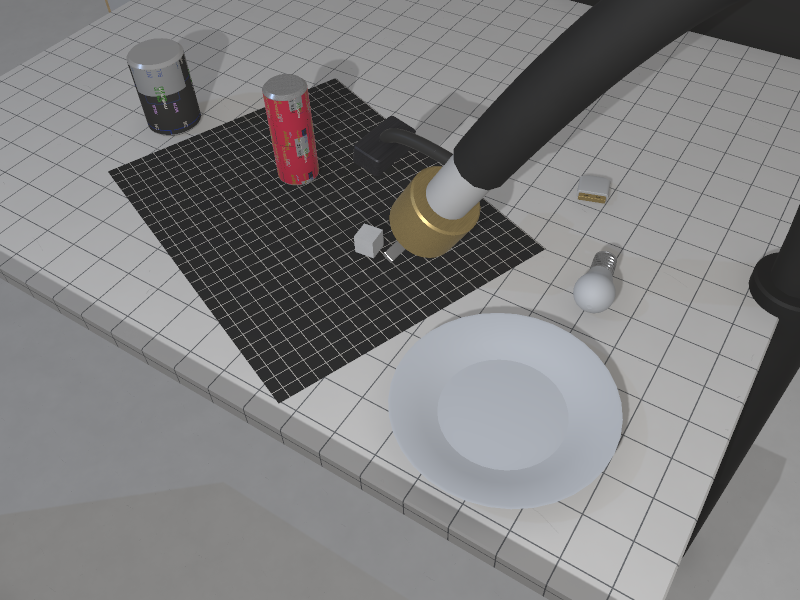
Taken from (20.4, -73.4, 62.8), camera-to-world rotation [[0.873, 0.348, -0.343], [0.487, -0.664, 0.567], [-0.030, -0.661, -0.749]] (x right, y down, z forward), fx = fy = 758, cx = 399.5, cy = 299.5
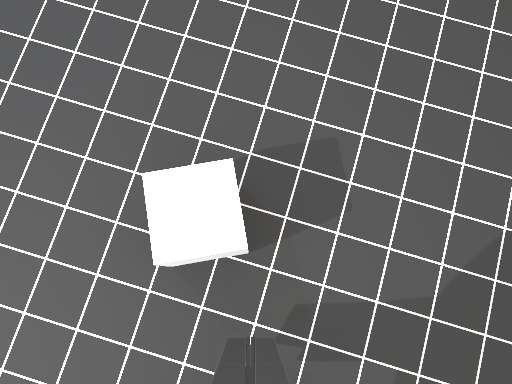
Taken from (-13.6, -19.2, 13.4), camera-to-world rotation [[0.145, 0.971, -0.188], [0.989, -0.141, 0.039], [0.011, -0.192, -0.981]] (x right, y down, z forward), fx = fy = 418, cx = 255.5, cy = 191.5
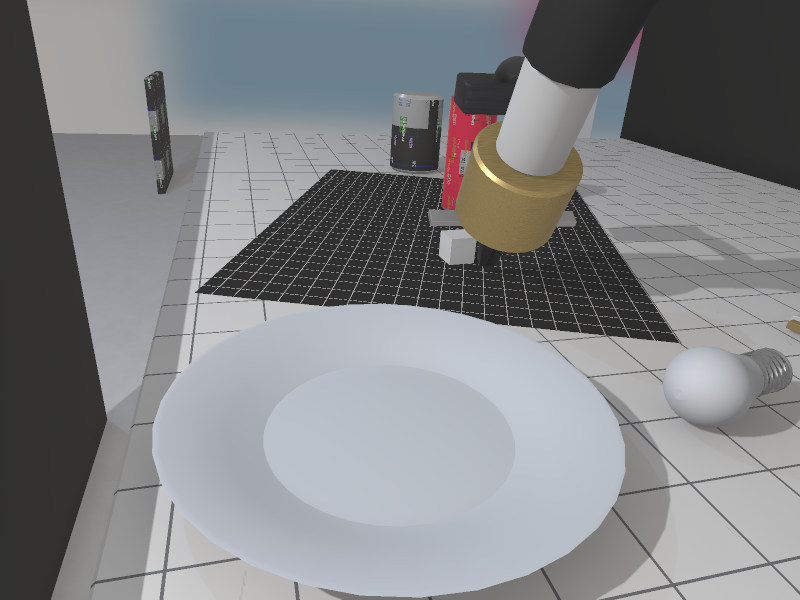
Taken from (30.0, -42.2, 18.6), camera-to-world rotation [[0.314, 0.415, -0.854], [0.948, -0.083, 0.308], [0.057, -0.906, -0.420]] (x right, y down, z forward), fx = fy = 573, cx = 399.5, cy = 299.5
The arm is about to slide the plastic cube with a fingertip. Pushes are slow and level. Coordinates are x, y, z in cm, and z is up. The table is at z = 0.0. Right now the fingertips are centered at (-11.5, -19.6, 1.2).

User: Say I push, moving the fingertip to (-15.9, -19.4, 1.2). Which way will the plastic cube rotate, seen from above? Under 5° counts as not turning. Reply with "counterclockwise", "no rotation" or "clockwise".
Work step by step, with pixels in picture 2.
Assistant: The push goes from (250, 351) to (235, 194).
In picture 2, it goes mostly up.
The center of mass is at (199, 216).
The push's line passes right of the center of mass.
Pushing up, right of the center of mass, turns it counterclockwise.
Answer: counterclockwise
